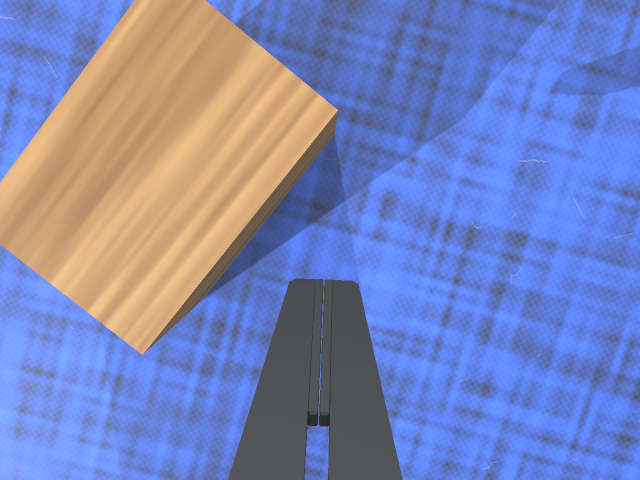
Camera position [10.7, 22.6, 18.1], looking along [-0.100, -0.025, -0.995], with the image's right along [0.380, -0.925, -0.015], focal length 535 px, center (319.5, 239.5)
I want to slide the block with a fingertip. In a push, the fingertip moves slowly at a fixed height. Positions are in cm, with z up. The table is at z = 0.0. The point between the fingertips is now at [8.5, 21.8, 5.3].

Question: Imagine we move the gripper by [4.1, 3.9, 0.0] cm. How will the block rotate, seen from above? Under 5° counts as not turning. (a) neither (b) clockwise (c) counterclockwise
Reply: c

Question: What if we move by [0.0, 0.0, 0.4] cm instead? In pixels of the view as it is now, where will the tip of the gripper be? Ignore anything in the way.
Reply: [323, 288]

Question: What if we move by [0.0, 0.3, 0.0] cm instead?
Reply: [312, 280]

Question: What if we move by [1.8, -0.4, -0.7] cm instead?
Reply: [364, 221]
